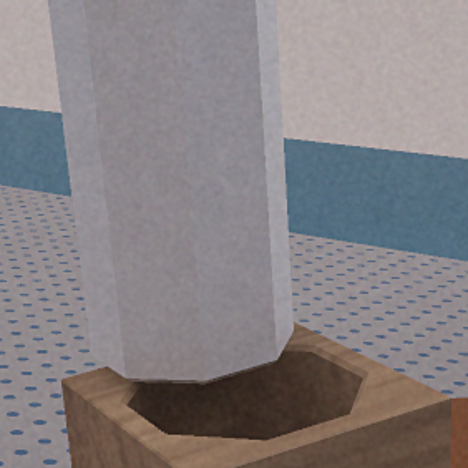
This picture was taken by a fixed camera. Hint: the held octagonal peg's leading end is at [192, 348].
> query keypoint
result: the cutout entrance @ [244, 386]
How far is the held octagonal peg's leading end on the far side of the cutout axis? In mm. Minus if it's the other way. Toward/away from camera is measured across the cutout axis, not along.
18.8

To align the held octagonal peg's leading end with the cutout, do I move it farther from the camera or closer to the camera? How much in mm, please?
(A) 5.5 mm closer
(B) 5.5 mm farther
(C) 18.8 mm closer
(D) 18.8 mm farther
C

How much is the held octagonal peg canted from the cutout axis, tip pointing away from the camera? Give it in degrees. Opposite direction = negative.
-1
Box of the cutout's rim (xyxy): [130, 344, 361, 436]
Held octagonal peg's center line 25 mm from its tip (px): [181, 225]
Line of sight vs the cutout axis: 66°
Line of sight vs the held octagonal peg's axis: 69°

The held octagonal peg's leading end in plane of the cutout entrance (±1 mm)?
Yes
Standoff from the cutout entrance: 0.7 mm
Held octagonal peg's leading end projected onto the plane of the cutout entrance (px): [193, 351]
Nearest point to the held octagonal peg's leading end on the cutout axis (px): [244, 383]
